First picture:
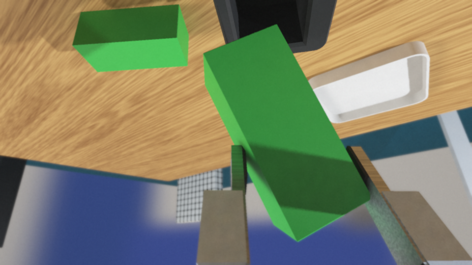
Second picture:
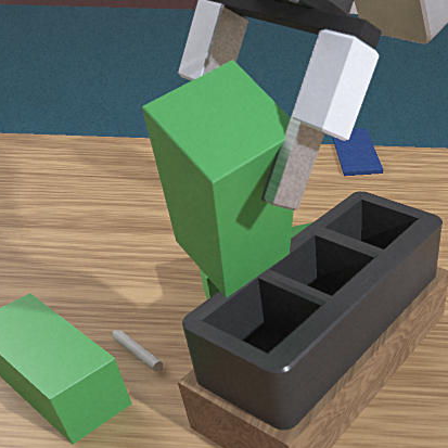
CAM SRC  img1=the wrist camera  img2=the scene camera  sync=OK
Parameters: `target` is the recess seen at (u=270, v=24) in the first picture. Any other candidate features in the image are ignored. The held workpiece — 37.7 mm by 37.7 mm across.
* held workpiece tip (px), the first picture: [236, 57]
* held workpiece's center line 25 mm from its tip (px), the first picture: [257, 98]
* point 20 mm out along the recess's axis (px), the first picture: [273, 52]
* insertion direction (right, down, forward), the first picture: [-0.04, -0.93, 0.38]
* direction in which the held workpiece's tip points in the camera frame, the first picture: [-0.44, -0.89, 0.12]
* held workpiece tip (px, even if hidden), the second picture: [233, 248]
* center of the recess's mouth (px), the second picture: [262, 309]
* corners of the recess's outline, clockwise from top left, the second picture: [201, 317], [257, 274], [321, 302], [267, 350]
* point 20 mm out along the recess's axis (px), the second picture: [257, 276]
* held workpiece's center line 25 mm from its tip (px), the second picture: [231, 219]
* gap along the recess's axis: 24.8 mm
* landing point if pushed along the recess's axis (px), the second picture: [239, 289]
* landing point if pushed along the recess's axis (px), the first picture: [234, 21]
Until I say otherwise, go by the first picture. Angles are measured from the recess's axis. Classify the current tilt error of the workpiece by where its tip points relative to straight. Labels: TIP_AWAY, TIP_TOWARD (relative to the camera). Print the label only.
TIP_TOWARD
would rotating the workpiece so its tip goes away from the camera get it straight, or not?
yes
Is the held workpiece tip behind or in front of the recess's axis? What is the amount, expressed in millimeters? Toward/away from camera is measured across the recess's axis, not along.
5.6 mm in front
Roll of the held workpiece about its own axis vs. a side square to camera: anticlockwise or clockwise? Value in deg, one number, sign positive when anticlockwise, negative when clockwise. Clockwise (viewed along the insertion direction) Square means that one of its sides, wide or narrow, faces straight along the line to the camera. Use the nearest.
-18
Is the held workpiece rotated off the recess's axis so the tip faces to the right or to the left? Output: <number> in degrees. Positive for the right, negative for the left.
-22
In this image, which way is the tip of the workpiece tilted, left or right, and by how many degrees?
Left, 22 degrees
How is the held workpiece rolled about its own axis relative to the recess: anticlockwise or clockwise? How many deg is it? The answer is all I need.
12° clockwise
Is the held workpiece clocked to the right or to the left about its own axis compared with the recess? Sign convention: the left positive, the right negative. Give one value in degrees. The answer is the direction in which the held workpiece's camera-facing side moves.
-12
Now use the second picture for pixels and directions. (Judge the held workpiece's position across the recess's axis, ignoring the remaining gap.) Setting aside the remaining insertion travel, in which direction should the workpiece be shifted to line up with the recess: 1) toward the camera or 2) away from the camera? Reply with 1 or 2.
1
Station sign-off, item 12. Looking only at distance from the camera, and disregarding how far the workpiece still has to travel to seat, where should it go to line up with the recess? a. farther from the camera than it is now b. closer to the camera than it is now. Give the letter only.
b
